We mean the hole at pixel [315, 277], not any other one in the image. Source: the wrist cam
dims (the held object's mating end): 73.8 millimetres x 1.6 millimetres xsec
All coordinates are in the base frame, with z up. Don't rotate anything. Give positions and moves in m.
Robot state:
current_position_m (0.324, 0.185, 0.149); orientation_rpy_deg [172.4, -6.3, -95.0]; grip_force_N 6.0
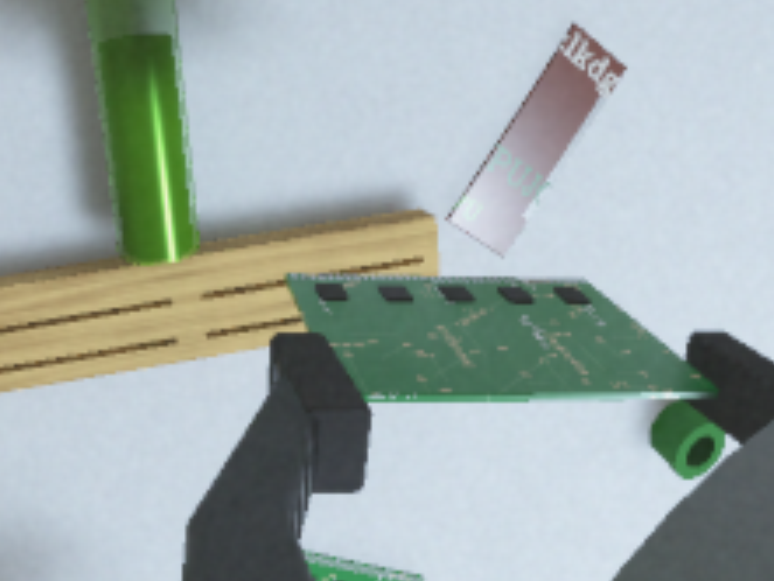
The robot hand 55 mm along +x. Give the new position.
(0.379, 0.185, 0.149)
